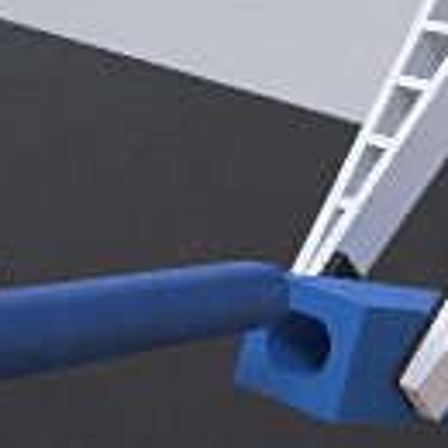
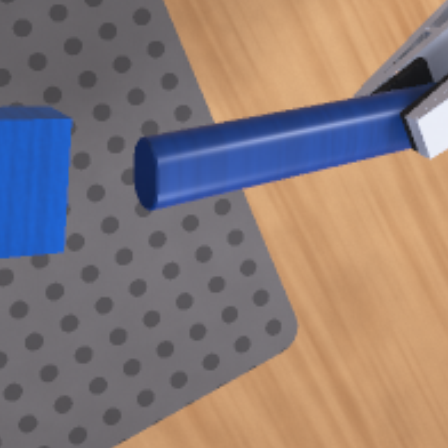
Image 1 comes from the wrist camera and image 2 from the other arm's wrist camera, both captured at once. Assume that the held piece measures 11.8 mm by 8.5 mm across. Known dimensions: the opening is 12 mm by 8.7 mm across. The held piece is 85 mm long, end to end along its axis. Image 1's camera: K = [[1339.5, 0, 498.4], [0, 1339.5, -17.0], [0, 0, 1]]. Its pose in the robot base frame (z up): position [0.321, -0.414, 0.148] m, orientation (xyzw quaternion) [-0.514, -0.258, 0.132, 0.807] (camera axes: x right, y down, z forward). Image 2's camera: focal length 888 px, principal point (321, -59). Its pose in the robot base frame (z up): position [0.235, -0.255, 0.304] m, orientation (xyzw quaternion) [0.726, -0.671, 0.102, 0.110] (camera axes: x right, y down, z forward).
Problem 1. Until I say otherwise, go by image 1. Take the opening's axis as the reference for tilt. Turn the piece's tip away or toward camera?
toward
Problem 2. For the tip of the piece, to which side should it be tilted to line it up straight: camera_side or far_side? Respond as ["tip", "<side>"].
["tip", "camera_side"]
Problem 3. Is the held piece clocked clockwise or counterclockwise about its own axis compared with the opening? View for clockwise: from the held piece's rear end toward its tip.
counterclockwise
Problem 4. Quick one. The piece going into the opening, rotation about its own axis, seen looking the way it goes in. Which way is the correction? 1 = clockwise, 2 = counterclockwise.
1
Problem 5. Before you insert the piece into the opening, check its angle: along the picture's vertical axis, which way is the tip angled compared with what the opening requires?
Up
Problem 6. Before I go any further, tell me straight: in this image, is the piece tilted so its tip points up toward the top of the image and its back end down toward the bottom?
Yes
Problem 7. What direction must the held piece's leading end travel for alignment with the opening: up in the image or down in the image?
down
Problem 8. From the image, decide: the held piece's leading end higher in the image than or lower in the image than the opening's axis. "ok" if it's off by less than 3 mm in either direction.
higher
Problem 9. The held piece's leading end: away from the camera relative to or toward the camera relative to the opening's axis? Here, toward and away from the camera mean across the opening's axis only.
toward
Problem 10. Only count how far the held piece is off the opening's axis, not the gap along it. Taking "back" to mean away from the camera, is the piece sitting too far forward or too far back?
too far forward
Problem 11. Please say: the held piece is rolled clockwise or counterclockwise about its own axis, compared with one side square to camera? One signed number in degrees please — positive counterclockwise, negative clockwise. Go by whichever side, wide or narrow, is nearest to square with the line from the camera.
-14
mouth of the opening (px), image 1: (297, 343)
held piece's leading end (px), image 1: (256, 293)
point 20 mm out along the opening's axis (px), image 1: (199, 337)
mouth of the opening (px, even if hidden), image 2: (56, 175)
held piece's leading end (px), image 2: (144, 174)
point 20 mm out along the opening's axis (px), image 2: (177, 168)
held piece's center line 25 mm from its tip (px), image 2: (276, 146)
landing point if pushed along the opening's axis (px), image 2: (65, 178)
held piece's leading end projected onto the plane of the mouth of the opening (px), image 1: (313, 299)
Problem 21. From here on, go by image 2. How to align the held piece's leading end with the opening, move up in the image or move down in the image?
up
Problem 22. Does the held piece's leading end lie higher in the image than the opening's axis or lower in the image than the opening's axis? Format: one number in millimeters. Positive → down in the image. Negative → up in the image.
+0.6
